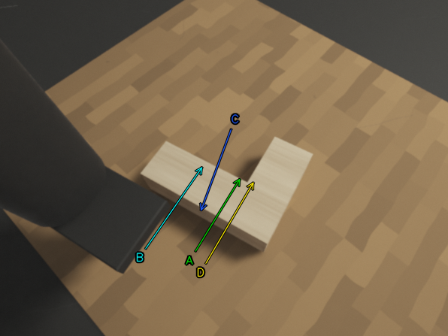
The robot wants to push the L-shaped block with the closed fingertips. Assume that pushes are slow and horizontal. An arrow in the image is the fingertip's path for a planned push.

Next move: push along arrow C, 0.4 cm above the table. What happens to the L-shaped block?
It slides, and turns counterclockwise by about 25° (seen from above).
